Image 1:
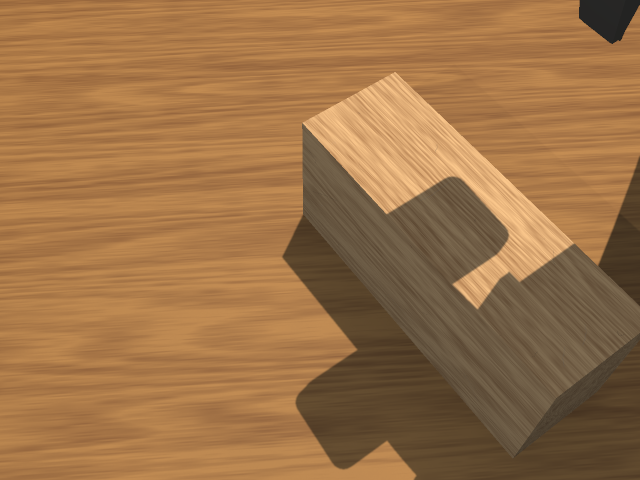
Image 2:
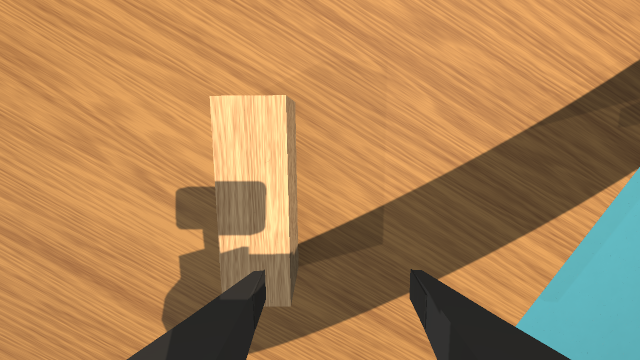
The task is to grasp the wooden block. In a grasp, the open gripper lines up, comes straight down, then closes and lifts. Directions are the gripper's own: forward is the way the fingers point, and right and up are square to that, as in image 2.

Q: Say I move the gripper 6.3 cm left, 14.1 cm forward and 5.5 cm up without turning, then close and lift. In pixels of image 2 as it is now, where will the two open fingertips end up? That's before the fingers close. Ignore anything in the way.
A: (220, 150) and (299, 149)

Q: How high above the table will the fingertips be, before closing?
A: 4.3 cm

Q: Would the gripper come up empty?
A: No
